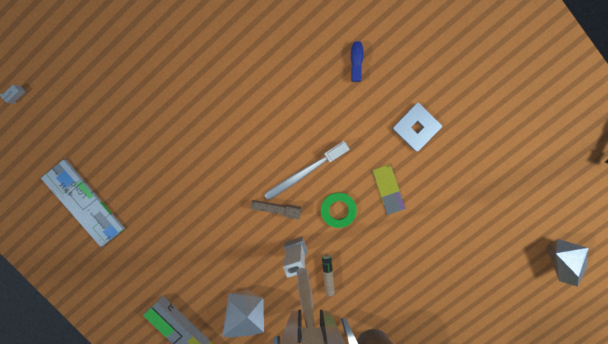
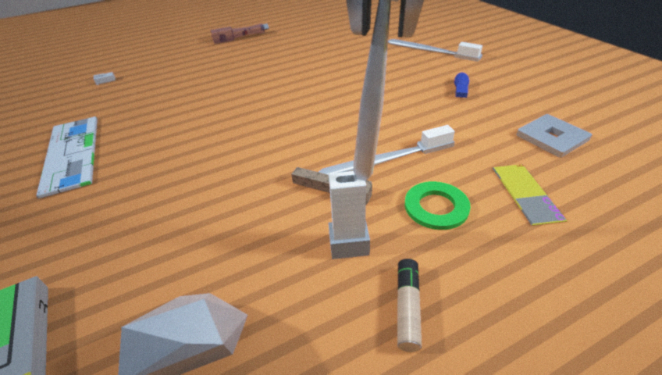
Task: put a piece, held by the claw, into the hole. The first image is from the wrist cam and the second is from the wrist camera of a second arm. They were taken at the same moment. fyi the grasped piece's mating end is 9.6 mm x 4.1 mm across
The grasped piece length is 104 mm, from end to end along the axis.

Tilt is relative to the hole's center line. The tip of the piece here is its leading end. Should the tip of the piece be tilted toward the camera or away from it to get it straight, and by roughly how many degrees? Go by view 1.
Toward the camera, 6°
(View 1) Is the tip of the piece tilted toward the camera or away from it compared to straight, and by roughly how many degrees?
Away from the camera, 6°
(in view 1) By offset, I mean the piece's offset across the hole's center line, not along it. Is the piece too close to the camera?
Yes.
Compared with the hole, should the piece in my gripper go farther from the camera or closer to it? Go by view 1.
It should go farther from the camera.
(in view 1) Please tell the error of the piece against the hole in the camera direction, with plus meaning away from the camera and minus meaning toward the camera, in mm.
-1.3 mm
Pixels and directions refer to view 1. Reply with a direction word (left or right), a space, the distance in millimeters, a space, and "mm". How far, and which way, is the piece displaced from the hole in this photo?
right 7.0 mm
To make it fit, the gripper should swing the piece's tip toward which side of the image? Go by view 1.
Right
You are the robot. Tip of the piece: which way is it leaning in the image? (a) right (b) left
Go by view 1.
b
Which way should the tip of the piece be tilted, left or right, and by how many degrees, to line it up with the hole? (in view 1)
Right, 4 degrees
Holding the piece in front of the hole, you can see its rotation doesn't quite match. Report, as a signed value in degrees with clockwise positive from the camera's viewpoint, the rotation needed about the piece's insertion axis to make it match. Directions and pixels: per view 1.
-19 degrees
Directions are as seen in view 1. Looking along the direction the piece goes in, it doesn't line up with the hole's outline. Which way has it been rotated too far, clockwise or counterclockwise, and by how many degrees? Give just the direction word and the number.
clockwise 19
